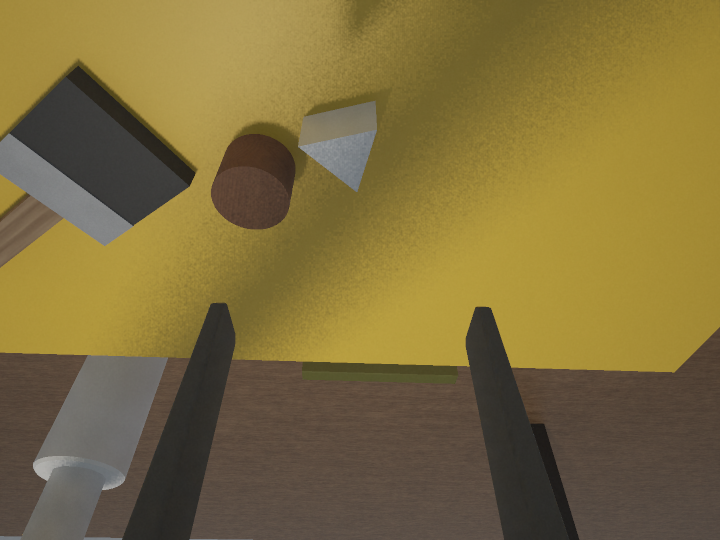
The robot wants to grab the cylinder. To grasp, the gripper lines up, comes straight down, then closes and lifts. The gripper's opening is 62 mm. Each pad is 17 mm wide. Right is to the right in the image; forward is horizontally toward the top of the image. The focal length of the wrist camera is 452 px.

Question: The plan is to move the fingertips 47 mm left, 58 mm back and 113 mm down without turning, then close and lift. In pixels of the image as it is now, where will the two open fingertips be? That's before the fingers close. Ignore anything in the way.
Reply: [207, 219] and [326, 221]

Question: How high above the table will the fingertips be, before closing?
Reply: 18 mm

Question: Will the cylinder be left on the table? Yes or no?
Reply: Yes

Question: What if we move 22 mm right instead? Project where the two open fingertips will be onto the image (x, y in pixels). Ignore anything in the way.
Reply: [318, 320] and [556, 323]

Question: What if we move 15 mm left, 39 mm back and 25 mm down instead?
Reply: [226, 334] and [399, 336]
